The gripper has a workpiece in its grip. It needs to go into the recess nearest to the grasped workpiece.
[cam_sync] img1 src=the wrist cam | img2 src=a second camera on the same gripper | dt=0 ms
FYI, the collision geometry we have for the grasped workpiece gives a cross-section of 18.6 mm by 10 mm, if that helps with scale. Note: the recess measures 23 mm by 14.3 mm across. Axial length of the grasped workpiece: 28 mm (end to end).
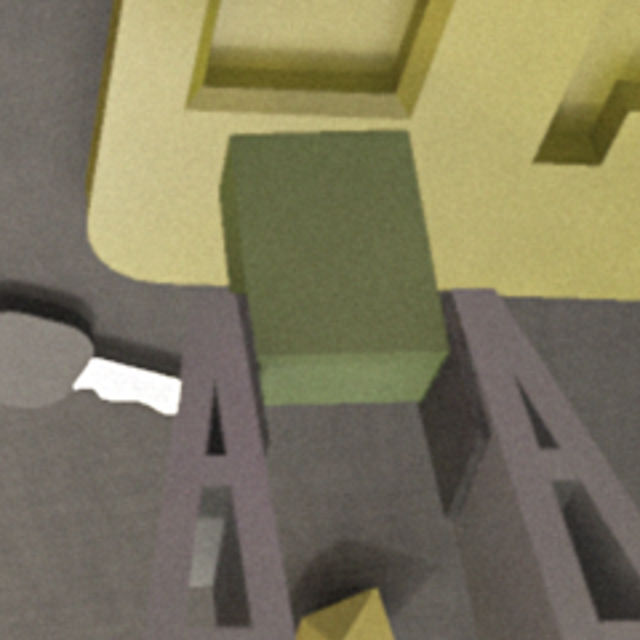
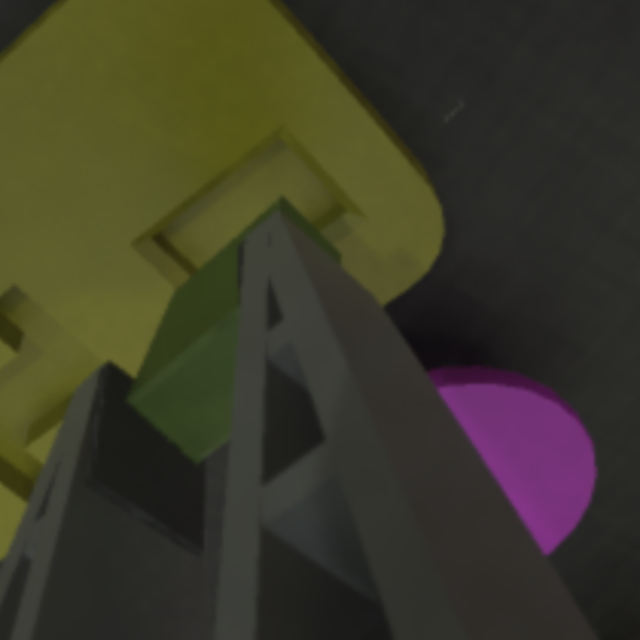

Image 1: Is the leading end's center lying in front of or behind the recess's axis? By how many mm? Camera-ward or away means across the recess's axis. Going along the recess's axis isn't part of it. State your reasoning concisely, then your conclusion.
Image 1: leading end at [309, 155], recess at [315, 53]
Image 2: leading end at [256, 270], recess at [248, 231]
Let g be the gap along the axis, d the offset away from image 1's camera, and s the offset to the right in image 1
s ≈ -2.9 mm
In image 1 it looks 10.3 mm out along the axis: 0.65 g + 0.76 d + 0.01 s = 10.3
In image 2 it looks 4.7 mm out along the axis: 0.49 g - 0.43 d + 0.76 s = 4.7
Solving: g = 14.9 mm, d = 0.9 mm
=> 0.9 mm behind
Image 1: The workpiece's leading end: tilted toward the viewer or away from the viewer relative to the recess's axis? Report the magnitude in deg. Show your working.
Leading end at [309, 155]
20 mm back along its center line: [333, 317]
If it were straight, that would be at [339, 294]
The difference has a component of 24.0 px away from the viewer
At about 6.42 px/mm, that's 24.0 / 6.42 = 3.7 mm
Its rear end leans asin(3.7 / 20) = 11° that way, so its leading end points toward the viewer
=> 11° toward
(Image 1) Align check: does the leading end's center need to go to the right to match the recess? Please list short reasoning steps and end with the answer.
Leading end at [309, 155], recess at [315, 53]
Gap along the axis ≈ 14.8 mm
Pushed straight in, it lands at [291, 65]
Its miss has a component of 26.8 px to the left
Scale that way ≈ 9.15 px/mm
Offset = 26.8 / 9.15 = 2.9 mm
=> Yes
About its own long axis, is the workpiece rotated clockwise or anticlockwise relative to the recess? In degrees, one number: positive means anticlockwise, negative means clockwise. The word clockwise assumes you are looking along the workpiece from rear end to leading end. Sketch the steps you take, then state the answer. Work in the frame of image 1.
Across its leading end, its midline runs from [229, 157] to [390, 153]
Matched to the recess, that would run from [231, 153] to [388, 157]
So it's rolled about 5° anticlockwise
=> 5
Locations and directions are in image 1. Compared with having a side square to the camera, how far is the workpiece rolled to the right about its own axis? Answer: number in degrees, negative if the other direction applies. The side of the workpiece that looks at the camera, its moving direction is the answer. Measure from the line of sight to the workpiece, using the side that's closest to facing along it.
14
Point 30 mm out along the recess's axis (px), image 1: [359, 246]
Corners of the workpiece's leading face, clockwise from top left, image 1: [234, 133], [399, 129], [381, 176], [225, 180]
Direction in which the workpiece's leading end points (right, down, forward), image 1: [-0.01, -0.89, 0.46]
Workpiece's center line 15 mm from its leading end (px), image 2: [240, 326]
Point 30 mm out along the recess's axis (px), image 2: [254, 366]
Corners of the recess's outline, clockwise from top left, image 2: [149, 245], [281, 144], [348, 218], [219, 311]
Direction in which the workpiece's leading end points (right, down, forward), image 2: [0.16, -0.45, 0.88]
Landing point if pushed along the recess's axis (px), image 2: [253, 212]
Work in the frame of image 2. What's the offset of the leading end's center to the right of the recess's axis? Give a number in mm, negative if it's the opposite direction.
0.8
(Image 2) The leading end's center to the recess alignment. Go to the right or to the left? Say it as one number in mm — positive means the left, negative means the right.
0.8
